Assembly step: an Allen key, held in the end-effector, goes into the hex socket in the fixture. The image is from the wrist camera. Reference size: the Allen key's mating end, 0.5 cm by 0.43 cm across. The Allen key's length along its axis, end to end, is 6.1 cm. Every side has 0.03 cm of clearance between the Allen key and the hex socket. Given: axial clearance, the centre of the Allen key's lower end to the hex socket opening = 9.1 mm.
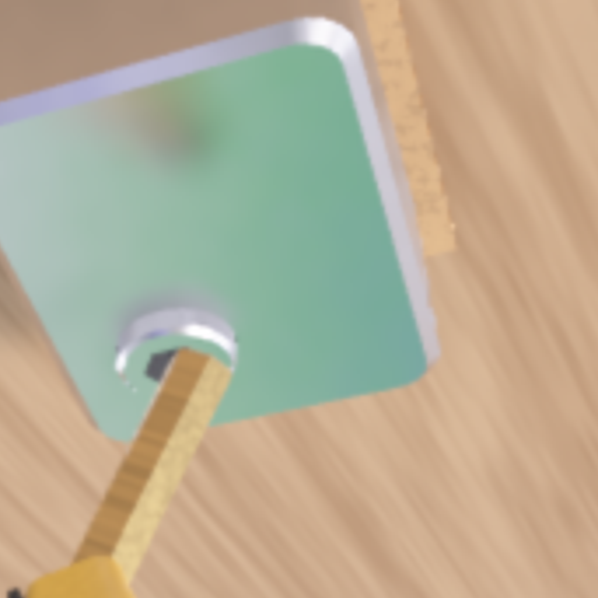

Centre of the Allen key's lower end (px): [204, 362]
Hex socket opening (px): [177, 367]
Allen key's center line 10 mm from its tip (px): [147, 477]
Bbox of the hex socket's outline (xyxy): [144, 347, 209, 386]
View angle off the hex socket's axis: 53°
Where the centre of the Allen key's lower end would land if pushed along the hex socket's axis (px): [196, 268]
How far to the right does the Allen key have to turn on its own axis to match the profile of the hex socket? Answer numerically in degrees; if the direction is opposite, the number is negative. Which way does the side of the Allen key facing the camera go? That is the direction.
-2
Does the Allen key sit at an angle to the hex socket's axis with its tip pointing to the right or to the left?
Right
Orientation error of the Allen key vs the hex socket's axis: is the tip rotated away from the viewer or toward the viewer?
Toward
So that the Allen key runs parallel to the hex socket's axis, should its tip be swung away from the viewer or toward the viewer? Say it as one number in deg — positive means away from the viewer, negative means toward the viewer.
16
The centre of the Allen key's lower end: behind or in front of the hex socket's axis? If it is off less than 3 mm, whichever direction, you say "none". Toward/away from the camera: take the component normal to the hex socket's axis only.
In front
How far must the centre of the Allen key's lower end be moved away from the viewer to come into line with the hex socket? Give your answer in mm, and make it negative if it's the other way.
12.4
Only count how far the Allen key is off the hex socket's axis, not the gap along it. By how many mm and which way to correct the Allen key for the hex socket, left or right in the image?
2.2 mm left
